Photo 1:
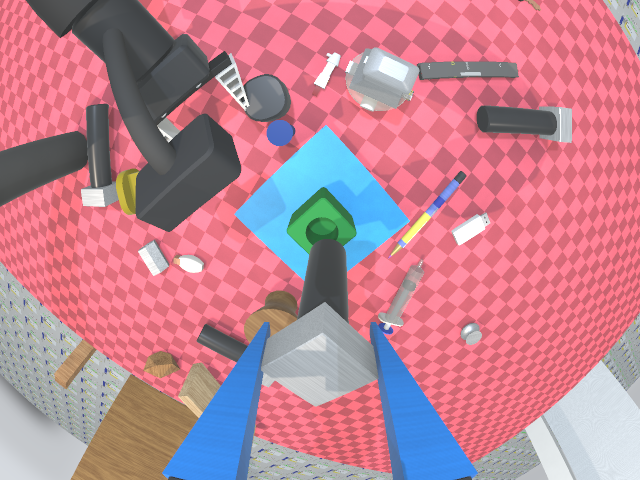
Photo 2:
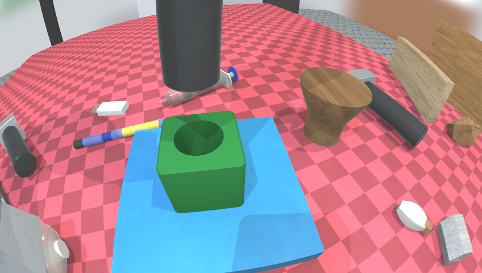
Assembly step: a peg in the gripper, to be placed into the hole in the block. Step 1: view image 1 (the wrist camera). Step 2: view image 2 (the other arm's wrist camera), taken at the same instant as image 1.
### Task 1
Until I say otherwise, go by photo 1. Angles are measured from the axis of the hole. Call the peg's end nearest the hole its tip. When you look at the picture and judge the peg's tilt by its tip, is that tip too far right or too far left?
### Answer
The tip is too far right.
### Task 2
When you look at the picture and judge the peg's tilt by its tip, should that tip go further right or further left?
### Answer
The tip should go further left.
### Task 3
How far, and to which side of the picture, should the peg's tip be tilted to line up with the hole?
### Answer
2.4° to the left
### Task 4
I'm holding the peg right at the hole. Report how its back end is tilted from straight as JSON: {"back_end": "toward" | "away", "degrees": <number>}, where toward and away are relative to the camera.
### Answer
{"back_end": "away", "degrees": 2.7}
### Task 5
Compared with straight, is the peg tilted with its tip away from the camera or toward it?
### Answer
It's tilted with its tip toward the camera.
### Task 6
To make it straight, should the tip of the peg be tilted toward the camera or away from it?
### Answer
The tip should be tilted 2.7° away from the camera.
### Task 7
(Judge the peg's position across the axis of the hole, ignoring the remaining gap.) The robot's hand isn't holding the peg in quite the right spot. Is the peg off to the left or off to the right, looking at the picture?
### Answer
It's off to the right.
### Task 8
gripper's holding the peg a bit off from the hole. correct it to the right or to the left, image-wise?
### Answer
to the left
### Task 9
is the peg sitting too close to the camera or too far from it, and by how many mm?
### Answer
too far from the camera, 5.2 mm
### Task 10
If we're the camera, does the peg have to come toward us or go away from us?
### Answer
toward us
